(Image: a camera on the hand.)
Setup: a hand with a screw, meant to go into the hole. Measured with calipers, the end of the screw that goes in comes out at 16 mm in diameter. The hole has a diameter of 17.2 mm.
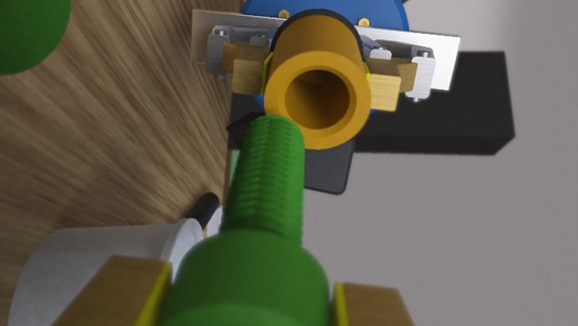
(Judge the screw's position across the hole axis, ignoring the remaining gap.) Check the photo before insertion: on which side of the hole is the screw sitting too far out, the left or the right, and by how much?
The left, 10.4 mm
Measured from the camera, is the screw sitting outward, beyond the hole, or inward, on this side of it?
Outward
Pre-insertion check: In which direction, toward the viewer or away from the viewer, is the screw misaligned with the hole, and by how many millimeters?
Away from the viewer, 7.4 mm
